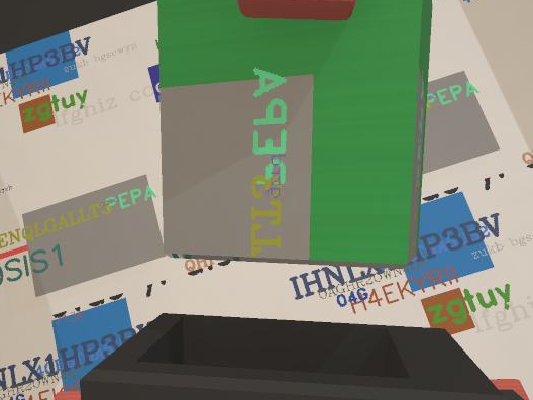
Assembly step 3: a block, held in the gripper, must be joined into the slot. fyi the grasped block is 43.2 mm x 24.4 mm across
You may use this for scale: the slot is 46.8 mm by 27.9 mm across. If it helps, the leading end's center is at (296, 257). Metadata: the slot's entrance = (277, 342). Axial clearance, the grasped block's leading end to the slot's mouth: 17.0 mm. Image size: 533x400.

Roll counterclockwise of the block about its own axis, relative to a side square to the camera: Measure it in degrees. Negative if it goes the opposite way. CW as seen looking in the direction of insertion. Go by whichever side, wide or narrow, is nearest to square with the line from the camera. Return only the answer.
-18
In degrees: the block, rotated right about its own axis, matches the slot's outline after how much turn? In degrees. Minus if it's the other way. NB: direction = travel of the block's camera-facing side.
15
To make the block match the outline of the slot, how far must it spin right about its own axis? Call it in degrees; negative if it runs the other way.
15
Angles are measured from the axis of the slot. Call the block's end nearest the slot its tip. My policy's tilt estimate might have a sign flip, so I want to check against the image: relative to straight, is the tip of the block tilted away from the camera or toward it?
The tip is tilted toward the camera.
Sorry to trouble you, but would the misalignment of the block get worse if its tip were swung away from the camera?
No
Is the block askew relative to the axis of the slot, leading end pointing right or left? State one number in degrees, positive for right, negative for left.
1
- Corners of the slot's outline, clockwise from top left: (135, 361), (182, 317), (387, 328), (410, 378)
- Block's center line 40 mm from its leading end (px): (301, 34)
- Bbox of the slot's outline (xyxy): [135, 317, 410, 378]
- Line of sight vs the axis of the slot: 71 degrees
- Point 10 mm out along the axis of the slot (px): (279, 293)
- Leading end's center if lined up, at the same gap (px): (280, 258)
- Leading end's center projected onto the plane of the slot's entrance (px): (293, 342)
